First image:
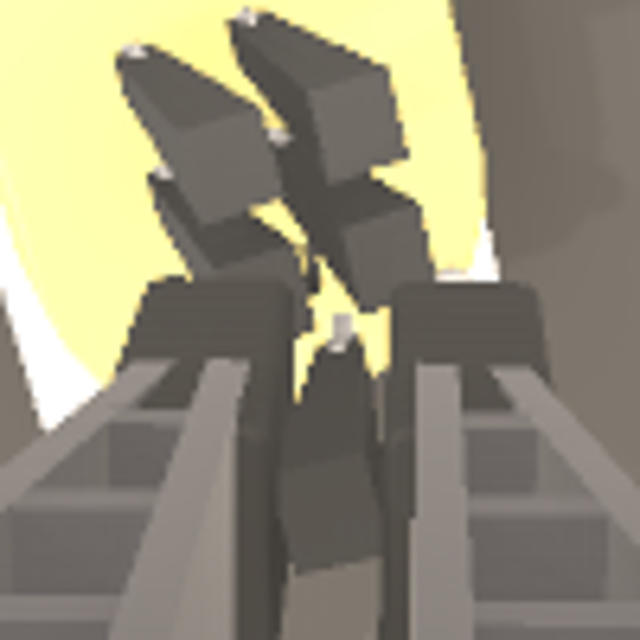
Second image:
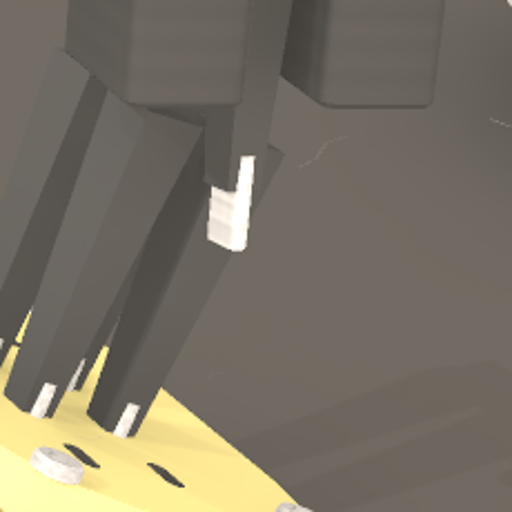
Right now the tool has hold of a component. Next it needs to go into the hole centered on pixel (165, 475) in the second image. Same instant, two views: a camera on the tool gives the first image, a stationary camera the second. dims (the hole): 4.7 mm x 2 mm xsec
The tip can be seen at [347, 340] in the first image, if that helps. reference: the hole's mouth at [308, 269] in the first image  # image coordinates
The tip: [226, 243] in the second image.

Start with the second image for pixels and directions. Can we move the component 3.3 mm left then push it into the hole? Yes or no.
No. That move goes the wrong way. Tilt the component's back end 18° right and 7° farther from the camera, pivoting on its tip. Move the component 3.3 mm right. Then guide it straight in.
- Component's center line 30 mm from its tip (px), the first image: [331, 497]
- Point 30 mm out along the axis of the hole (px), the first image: [432, 398]
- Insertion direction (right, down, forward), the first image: [-0.37, -0.28, 0.89]
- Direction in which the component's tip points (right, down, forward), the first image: [-0.05, -0.27, 0.96]
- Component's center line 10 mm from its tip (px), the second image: [237, 125]
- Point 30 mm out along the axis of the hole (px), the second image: [311, 149]
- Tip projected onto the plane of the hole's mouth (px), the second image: [130, 459]
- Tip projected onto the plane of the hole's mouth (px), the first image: [271, 257]
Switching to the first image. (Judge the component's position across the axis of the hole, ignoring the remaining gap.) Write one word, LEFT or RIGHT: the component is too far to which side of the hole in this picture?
LEFT
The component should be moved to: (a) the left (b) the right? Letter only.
b
